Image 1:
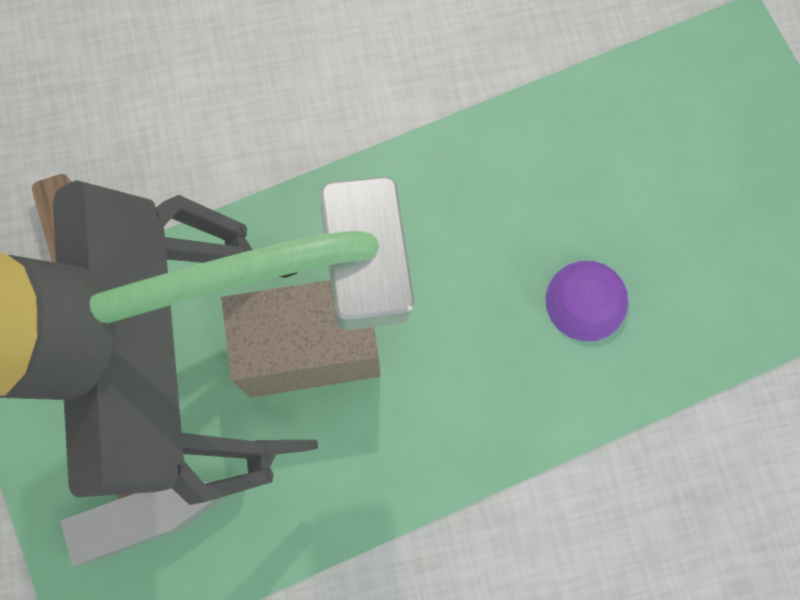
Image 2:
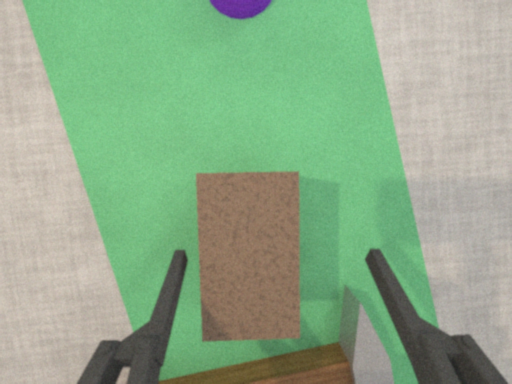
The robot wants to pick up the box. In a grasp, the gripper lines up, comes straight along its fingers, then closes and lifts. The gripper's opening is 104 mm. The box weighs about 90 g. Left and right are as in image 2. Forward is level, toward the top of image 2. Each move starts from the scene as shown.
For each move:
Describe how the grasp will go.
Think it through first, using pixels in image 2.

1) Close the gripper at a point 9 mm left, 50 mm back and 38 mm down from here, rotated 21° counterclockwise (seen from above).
Open fingertips: [195, 327] and [324, 277]
Their height above the table: 27 mm
Way in: clear.
The fingers overlap it by 6 mm from their tips.
They only catch its edge, so the first finger pushes it aside.
Answer: A finger catches its edge, and pushes it aside.

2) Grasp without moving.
Open fingertips: [186, 255] and [367, 254]
Their height above the table: 65 mm
Way in: clear.
The fingers overlap it by 18 mm from their tips.
Width at the pads: 52 mm
Once gripped, the pads press on it head-on.
Weight: about 90 g
Center of mass: [249, 238]
The pads can hold that.
Answer: It's held firmly, and lifts cleanly.

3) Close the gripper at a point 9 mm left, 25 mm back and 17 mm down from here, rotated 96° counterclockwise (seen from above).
Open fingertips: [252, 204] and [267, 358]
Their height above the table: 48 mm
Way in: a finger hits the box at [299, 196].
Answer: A finger hits the box on the way in.

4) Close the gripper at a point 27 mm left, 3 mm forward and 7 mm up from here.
Open fingertips: [133, 254] and [325, 253]
Their height above the table: 72 mm
Way in: clear.
The fingers overlap it by 10 mm from their tips.
Width at the pads: 52 mm
Once gripped, the pads press on it head-on.
Weight: about 90 g
Center of mass: [249, 238]
The pads can hold that.
Answer: It's held firmly, and lifts cleanly.

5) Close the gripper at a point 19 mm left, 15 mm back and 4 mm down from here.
Open fingertips: [157, 278] and [332, 276]
Their height above the table: 61 mm
Way in: clear.
The fingers overlap it by 23 mm from their tips.
Width at the pads: 52 mm
Once gripped, the pads press on it head-on.
Weight: about 90 g
Center of mass: [249, 238]
The pads can hold that.
Answer: It's held firmly, and lifts cleanly.

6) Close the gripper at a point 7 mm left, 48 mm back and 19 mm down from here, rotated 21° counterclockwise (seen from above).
Open fingertips: [190, 342] and [336, 286]
Their height above the table: 46 mm
Way in: clear.
The fingers overlap it by 8 mm from their tips.
They meet a corner or a slope.
That's too steep for friction to hold.
Answer: It slips out as the fingers close.

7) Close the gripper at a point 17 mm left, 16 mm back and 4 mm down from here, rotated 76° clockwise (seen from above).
Open fingertips: [226, 194] and [267, 358]
Their height above the table: 61 mm
Way in: a finger hits the box at [197, 203].
Answer: A finger hits the box on the way in.

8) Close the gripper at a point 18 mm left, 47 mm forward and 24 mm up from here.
Open fingertips: [129, 172] and [358, 172]
Their height above the table: 89 mm
Way in: clear.
Between the pads: nothing. They close 17 mm to the side of it.
Answer: The fingers miss it, and close on air.
